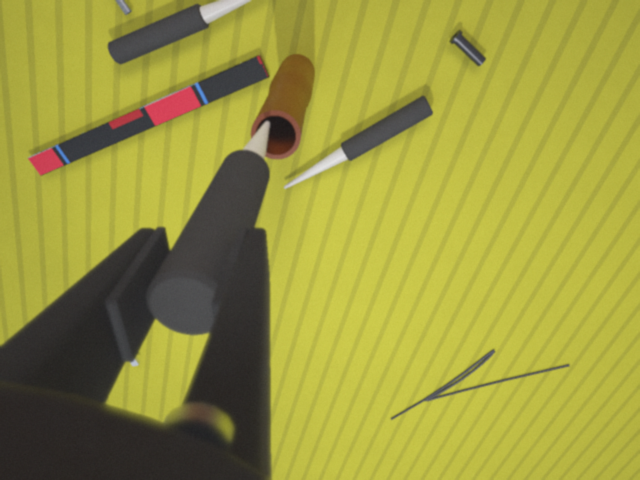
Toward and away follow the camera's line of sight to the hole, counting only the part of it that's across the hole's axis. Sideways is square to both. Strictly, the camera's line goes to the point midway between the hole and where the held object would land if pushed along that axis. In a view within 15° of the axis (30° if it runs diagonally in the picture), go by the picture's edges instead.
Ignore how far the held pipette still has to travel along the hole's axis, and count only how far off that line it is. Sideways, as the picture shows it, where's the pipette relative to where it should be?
Too far left
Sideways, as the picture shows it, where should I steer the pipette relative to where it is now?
Further right
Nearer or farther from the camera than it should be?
nearer
